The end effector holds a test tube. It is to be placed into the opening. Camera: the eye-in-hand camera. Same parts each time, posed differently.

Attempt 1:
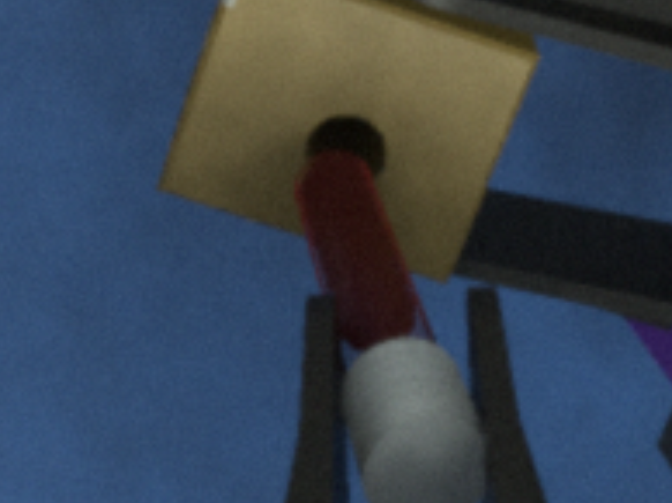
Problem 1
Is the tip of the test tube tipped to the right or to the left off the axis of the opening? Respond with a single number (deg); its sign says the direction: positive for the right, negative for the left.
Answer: -10

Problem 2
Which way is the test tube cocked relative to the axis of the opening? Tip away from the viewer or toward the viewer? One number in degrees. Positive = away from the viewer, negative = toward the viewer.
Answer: -2
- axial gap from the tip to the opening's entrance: 9 mm

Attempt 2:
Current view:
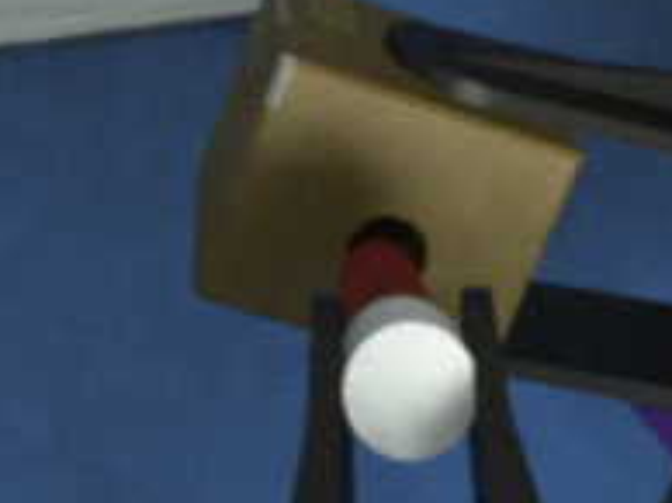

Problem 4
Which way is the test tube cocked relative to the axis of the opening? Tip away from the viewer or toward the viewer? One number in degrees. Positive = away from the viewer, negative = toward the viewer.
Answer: 17
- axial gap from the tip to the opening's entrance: 3 mm

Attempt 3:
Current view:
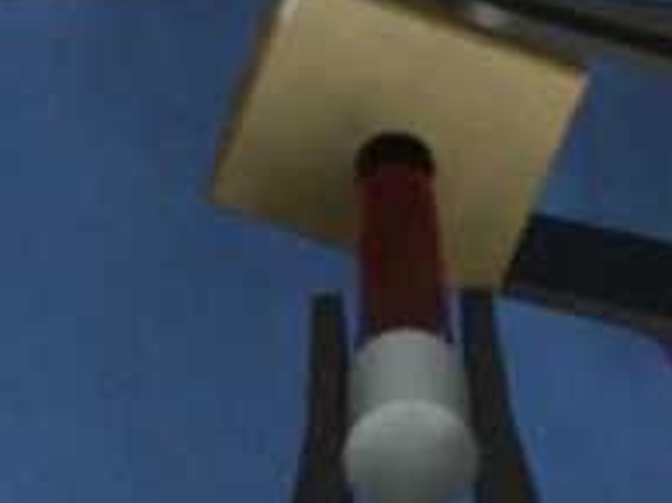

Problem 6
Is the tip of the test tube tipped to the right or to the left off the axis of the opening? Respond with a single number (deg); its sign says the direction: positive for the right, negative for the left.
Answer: 0

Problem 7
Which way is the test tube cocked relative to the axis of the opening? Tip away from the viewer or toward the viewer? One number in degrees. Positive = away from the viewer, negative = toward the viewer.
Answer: 0
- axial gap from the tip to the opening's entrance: 9 mm

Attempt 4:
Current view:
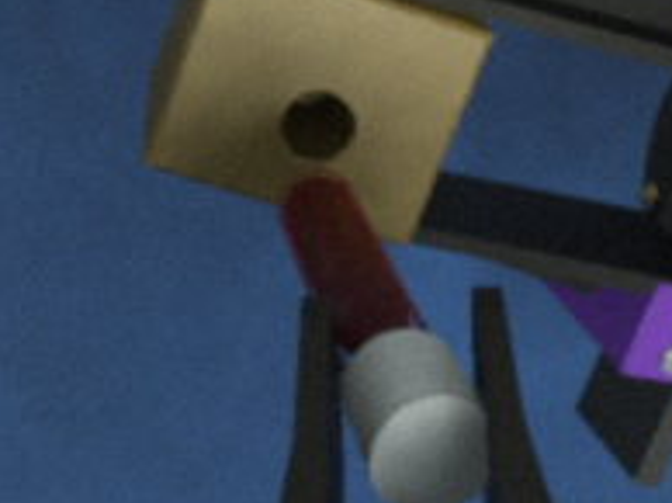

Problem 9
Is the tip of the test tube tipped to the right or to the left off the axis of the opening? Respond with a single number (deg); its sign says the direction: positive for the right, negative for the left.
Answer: -7
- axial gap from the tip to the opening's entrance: 26 mm

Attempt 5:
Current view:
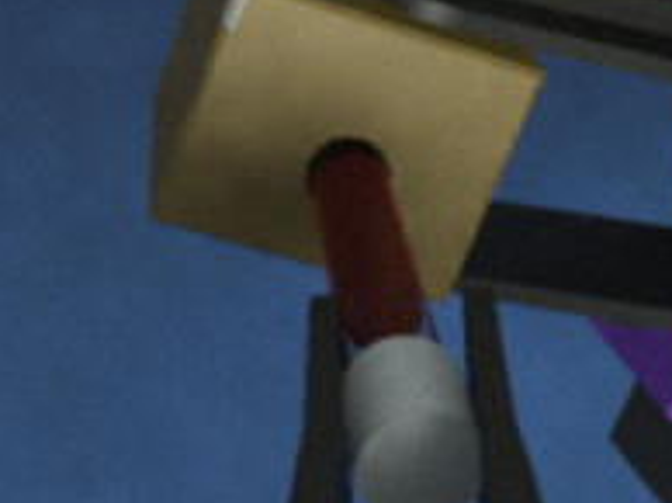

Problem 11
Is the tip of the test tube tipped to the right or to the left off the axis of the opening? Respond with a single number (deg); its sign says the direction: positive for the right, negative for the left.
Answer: 0

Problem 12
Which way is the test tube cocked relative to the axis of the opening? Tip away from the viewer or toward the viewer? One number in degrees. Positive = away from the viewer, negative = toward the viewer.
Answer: 0
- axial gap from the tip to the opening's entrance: 2 mm

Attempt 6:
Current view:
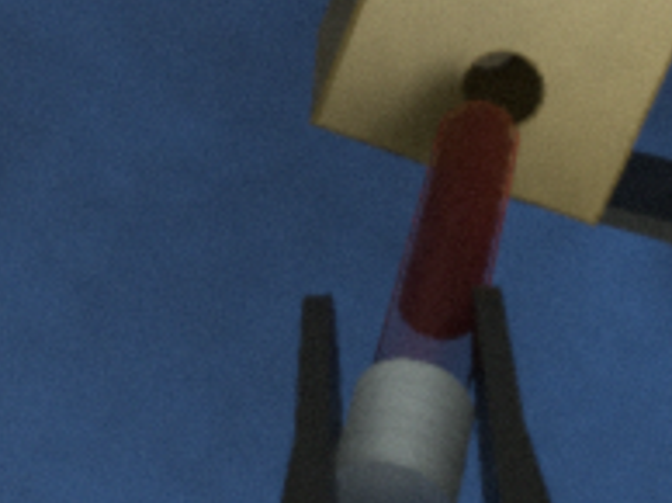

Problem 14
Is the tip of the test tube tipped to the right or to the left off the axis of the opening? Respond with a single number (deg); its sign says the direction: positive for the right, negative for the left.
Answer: 16

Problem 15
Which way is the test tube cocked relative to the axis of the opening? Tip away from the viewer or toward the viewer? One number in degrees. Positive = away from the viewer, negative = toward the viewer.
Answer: -13
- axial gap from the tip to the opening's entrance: 12 mm

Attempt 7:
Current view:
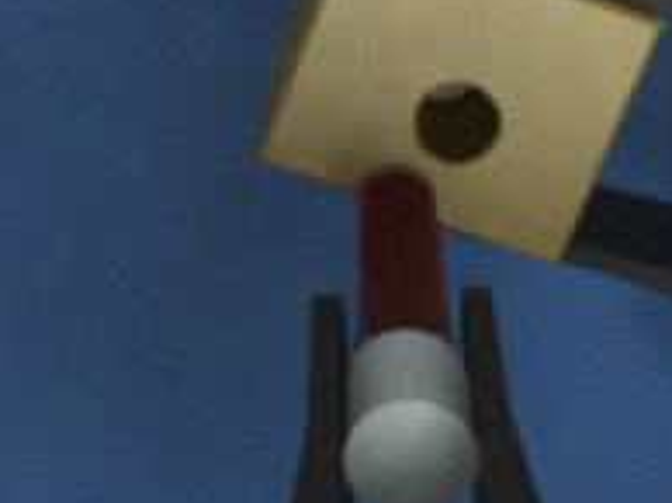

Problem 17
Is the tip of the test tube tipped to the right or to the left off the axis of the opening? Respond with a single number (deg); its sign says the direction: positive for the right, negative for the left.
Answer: 1

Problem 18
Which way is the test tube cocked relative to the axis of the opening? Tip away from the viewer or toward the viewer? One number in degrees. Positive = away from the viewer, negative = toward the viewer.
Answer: -1
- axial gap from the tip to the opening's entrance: 0 mm

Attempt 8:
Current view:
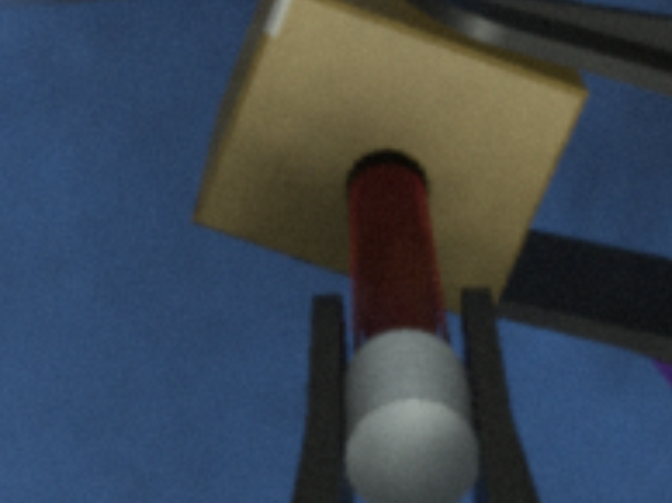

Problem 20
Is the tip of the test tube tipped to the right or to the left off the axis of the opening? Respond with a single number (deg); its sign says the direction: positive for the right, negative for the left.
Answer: -1

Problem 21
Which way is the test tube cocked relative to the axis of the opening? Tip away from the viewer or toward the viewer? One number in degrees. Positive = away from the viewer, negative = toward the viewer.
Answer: 0
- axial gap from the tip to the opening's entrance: 3 mm
